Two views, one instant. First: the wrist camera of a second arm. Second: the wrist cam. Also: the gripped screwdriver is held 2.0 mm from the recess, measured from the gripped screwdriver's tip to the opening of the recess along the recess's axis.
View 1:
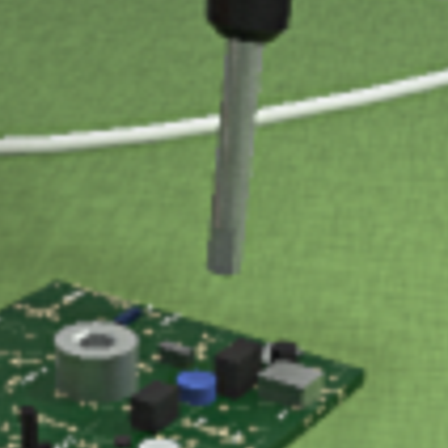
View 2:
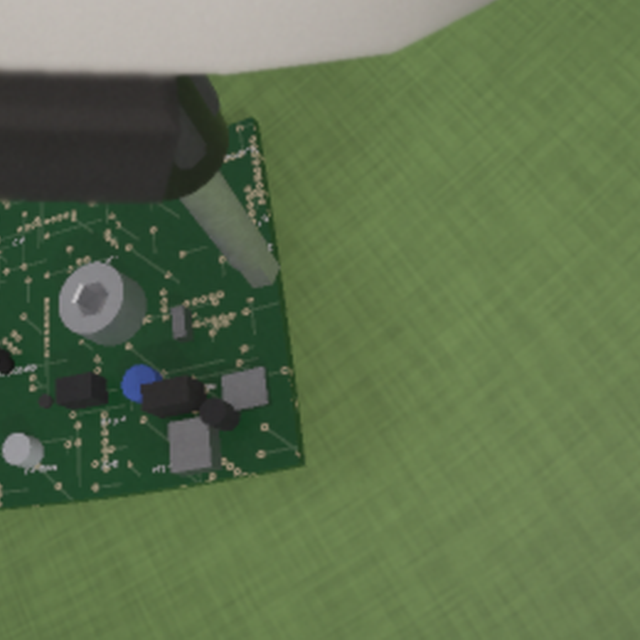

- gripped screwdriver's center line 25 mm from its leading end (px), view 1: (234, 154)
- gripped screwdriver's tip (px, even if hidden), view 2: (261, 271)
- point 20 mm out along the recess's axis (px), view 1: (94, 243)
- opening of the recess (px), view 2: (90, 297)

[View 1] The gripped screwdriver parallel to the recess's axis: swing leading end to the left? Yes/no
no

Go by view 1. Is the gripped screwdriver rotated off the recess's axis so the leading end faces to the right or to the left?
left
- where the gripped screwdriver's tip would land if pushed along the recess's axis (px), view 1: (222, 280)
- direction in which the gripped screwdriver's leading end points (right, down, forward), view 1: [-0.13, 0.89, 0.43]
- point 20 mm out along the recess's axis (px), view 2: (36, 266)

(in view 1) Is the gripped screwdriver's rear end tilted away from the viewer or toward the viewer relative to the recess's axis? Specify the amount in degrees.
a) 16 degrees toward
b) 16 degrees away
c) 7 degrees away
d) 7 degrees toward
c

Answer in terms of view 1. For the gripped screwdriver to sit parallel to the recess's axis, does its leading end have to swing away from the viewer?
yes
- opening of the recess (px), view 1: (96, 339)
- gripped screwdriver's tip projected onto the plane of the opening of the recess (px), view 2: (265, 274)
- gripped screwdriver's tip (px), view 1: (223, 272)
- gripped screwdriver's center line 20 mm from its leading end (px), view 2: (232, 231)

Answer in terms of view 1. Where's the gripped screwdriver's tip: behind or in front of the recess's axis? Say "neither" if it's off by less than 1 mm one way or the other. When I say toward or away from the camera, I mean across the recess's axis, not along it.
behind

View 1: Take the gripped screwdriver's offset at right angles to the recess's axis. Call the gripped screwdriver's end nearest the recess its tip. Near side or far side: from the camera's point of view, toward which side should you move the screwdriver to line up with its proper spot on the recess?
Near side

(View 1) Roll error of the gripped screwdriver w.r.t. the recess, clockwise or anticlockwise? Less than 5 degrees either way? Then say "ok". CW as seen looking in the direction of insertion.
ok

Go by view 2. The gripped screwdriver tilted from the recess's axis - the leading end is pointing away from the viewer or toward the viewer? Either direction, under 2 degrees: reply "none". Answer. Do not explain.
away

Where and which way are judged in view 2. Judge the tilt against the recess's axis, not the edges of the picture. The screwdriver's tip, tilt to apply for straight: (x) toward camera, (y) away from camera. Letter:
x

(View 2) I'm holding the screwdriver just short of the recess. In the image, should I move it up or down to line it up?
down

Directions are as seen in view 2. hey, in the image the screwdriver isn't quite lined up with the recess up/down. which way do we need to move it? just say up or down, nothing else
down
